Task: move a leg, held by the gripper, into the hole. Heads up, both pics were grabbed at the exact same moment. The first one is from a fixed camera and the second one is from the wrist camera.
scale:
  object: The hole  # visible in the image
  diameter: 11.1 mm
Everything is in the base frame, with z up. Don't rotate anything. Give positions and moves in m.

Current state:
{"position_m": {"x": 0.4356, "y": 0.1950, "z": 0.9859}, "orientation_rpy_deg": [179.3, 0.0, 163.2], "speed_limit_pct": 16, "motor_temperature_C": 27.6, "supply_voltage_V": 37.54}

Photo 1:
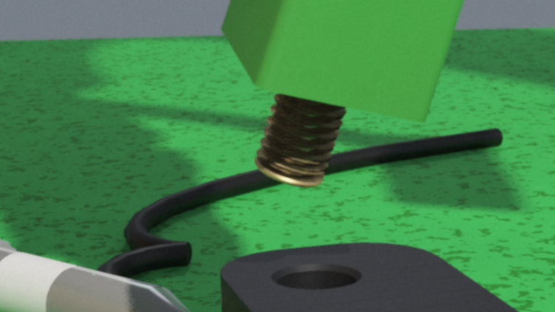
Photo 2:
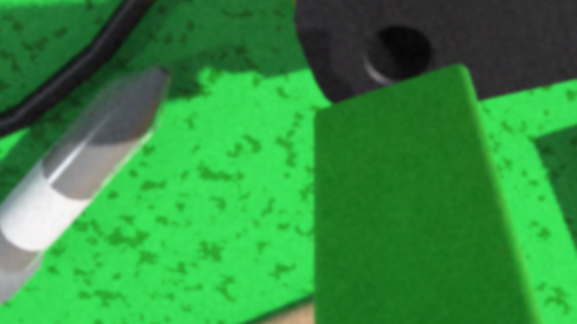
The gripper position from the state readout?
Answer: {"x": 0.4356, "y": 0.1950, "z": 0.9859}
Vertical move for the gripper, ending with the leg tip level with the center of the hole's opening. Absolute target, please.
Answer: {"x": 0.4356, "y": 0.1950, "z": 0.9705}
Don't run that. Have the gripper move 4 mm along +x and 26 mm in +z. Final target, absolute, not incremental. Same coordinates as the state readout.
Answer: {"x": 0.4396, "y": 0.1950, "z": 1.0119}
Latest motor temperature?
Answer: 27.6 C
